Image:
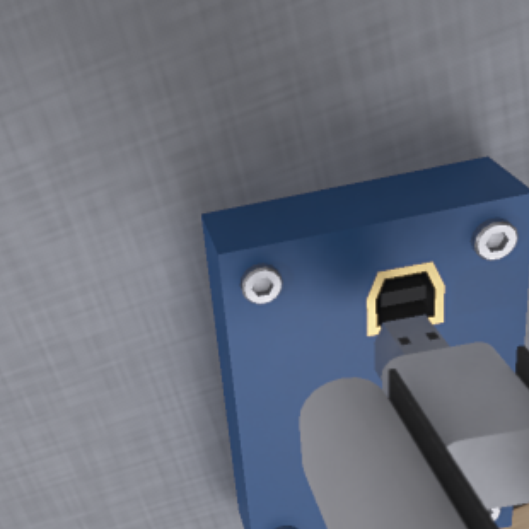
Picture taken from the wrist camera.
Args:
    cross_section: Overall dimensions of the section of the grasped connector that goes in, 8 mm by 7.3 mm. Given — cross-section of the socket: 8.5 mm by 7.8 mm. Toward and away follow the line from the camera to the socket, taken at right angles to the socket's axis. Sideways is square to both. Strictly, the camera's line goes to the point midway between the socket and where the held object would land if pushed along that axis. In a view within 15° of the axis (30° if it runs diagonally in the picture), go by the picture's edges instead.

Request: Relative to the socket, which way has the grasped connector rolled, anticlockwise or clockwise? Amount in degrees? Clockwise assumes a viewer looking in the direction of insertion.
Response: 0 deg
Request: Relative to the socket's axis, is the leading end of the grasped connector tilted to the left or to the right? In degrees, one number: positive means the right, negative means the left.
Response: 0
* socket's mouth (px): [405, 298]
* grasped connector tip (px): [403, 341]
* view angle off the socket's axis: 34 deg
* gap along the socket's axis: 11.1 mm
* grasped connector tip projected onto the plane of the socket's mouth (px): [377, 304]
